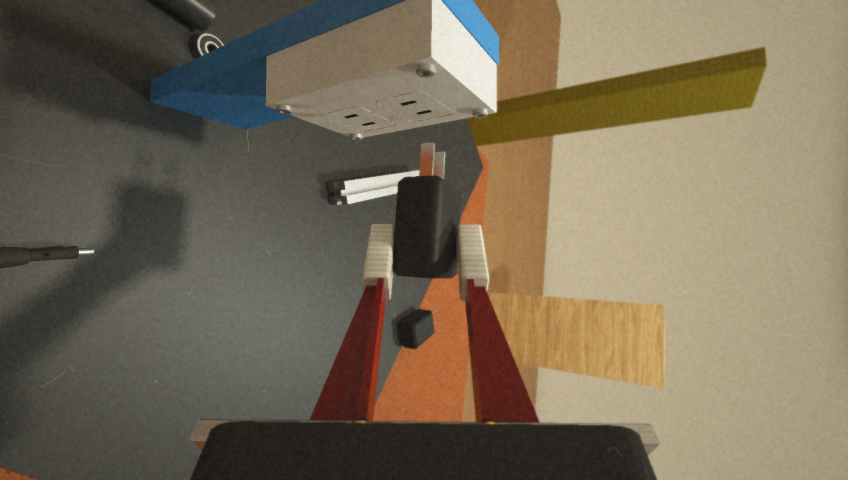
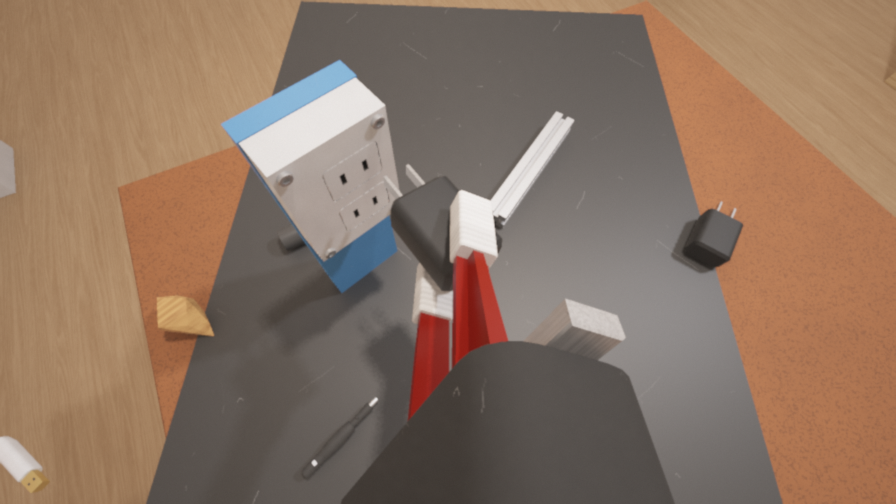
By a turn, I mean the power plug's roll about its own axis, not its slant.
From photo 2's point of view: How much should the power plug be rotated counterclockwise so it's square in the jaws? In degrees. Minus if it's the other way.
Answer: -25
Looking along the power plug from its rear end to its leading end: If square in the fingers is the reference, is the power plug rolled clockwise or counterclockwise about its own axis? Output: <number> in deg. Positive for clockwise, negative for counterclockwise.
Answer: -25
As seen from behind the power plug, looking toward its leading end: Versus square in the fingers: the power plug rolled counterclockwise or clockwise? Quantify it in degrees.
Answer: counterclockwise, 25 degrees
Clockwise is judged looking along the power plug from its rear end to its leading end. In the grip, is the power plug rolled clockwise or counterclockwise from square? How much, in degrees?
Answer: counterclockwise, 25 degrees
